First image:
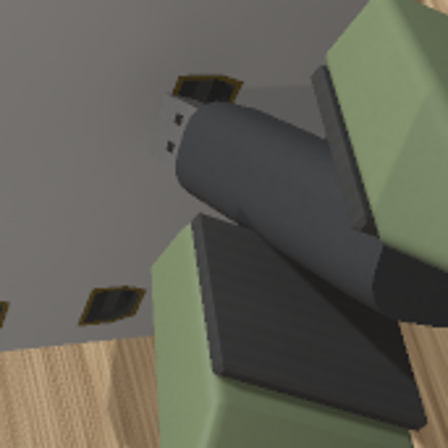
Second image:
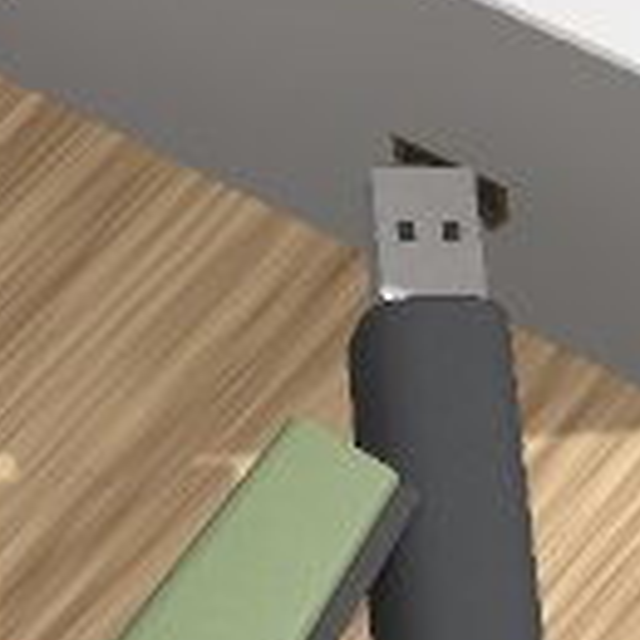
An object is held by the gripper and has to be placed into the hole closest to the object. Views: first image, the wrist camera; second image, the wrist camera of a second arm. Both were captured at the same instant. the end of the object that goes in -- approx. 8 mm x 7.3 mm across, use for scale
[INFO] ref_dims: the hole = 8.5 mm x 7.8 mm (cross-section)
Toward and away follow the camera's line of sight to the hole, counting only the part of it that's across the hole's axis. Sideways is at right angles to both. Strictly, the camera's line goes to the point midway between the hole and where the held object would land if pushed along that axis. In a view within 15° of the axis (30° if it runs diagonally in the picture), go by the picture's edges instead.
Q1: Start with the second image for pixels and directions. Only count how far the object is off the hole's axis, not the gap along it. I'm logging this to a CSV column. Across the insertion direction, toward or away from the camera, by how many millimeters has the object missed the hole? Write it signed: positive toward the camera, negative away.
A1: 2.7

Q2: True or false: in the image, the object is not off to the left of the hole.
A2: False

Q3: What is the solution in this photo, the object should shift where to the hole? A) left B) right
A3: B

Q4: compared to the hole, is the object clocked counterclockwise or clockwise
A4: clockwise

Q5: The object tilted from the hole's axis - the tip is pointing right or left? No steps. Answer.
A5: Left

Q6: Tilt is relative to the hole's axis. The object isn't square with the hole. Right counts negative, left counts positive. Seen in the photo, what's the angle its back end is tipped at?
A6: -33°
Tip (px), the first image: (180, 128)
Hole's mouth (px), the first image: (201, 102)
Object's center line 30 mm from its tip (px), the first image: (304, 194)
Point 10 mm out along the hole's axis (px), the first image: (228, 161)
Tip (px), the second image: (413, 185)
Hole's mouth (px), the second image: (451, 187)
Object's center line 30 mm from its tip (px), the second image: (448, 552)
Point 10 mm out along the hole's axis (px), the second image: (389, 289)
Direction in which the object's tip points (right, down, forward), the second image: [-0.12, -0.88, 0.46]
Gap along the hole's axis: 2.7 mm
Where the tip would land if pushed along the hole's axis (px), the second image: (429, 158)
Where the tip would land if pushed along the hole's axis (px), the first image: (173, 113)

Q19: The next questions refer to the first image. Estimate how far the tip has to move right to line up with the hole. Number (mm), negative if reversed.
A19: +3.8
